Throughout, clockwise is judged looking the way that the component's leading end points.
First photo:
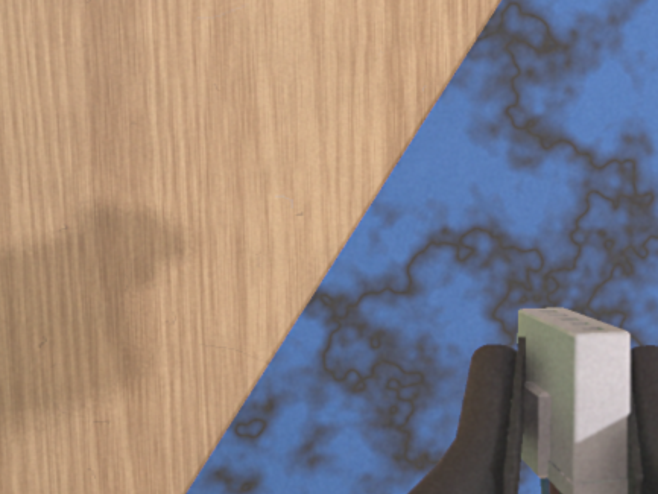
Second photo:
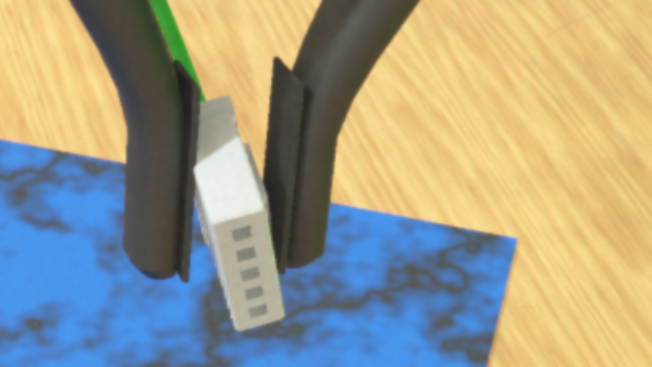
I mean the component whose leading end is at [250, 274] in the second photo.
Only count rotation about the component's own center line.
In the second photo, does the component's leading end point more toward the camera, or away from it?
Toward

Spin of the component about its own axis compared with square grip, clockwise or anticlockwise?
Clockwise

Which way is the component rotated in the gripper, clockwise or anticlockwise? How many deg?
18° clockwise
